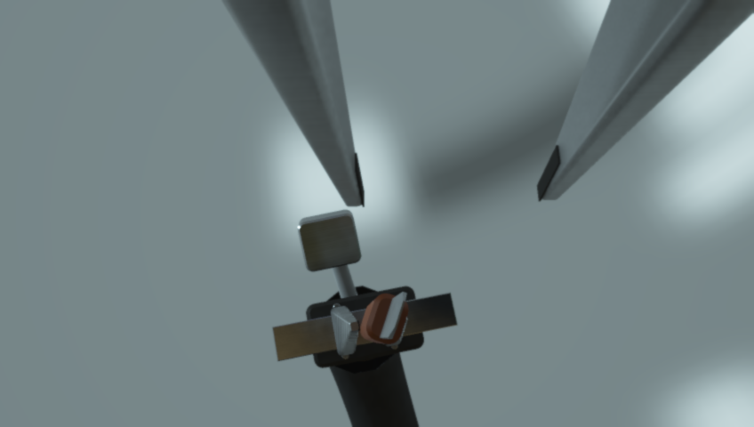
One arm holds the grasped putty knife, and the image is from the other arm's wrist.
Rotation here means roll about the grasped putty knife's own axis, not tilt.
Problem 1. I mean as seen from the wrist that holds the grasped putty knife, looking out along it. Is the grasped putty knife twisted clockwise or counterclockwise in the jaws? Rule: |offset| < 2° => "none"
Counterclockwise
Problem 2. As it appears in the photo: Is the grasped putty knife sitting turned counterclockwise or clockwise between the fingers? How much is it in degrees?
30° clockwise
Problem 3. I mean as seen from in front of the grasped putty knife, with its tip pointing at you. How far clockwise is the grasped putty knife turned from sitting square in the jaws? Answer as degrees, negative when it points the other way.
30
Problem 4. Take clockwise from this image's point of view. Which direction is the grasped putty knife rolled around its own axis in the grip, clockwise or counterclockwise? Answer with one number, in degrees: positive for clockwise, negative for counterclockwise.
30
